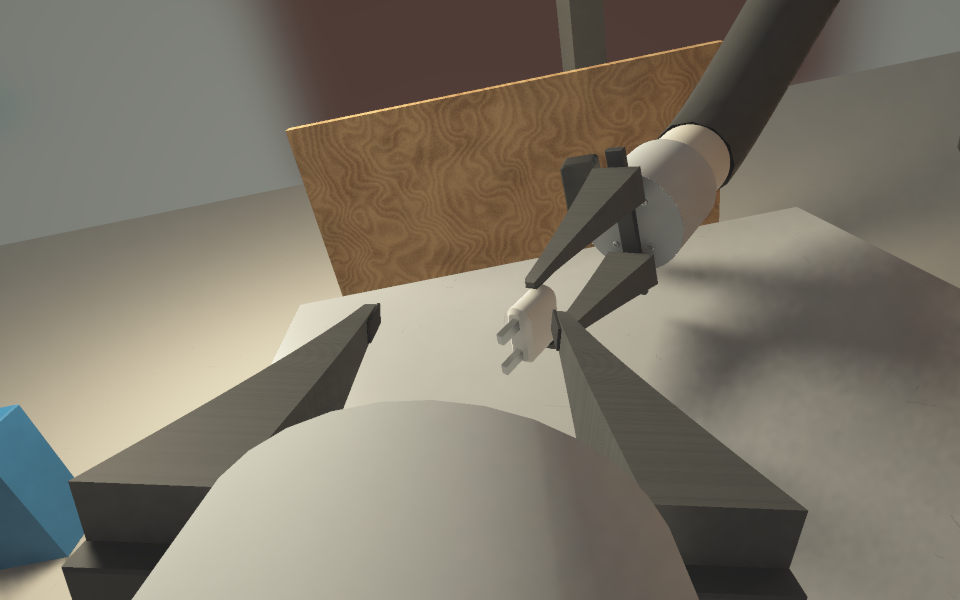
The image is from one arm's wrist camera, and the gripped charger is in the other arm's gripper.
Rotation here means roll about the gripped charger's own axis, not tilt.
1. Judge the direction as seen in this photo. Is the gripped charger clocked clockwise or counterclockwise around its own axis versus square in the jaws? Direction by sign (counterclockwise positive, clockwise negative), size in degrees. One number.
-11.3
